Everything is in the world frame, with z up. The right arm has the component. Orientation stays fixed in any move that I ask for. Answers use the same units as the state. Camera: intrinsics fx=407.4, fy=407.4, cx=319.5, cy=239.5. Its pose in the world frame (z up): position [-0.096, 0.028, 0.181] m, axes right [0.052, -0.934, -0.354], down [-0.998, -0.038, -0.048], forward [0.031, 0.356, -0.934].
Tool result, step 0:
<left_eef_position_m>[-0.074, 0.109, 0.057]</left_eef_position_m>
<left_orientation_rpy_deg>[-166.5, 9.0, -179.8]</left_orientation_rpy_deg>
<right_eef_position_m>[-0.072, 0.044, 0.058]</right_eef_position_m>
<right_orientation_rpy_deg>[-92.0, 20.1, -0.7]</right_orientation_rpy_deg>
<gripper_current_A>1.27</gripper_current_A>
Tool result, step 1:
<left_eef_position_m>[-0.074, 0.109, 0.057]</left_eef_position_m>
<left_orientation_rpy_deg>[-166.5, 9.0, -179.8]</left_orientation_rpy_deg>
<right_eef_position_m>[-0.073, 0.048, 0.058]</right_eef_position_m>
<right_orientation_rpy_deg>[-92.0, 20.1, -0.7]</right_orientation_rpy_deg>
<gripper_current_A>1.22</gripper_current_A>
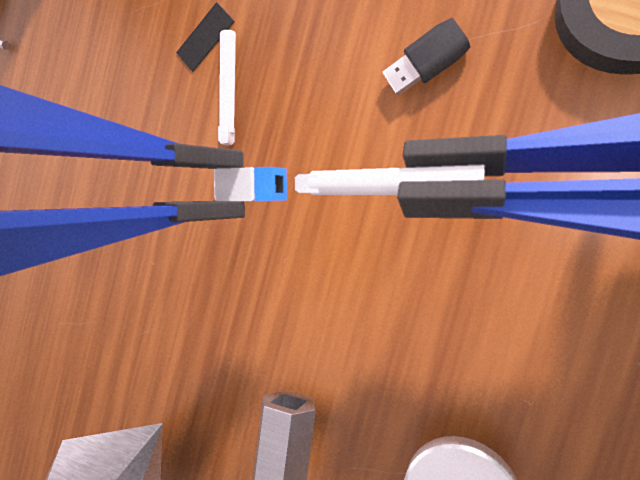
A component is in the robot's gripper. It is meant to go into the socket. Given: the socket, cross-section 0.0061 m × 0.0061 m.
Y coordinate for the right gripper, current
0.048 m
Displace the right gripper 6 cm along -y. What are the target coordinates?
[-0.073, -0.012, 0.058]
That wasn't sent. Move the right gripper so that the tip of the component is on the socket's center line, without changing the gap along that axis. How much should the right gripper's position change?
[0.000, 0.000, 0.000]
